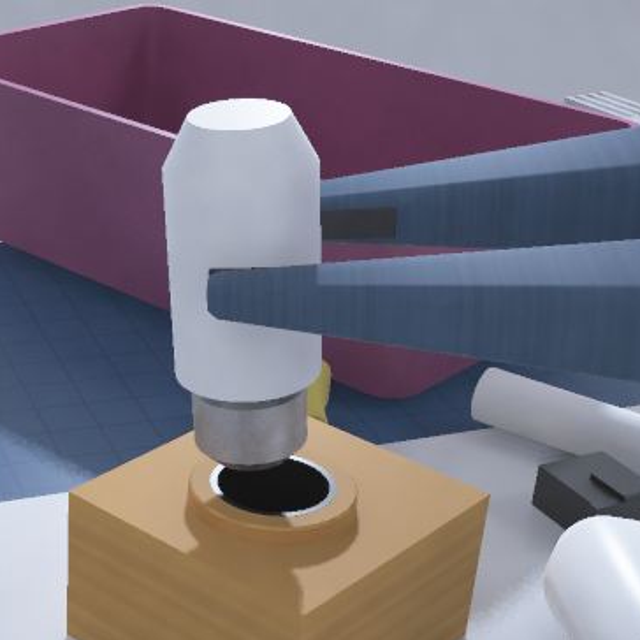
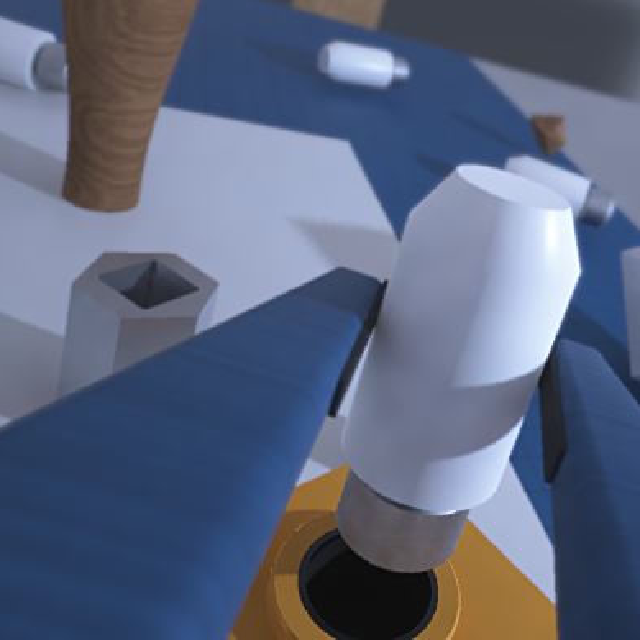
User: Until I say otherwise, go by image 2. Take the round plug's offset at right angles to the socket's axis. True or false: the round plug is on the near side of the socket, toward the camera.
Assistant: False
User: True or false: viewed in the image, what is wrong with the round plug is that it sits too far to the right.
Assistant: True
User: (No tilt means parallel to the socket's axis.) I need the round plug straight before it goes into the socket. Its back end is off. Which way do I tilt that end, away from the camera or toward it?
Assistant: Toward the camera.
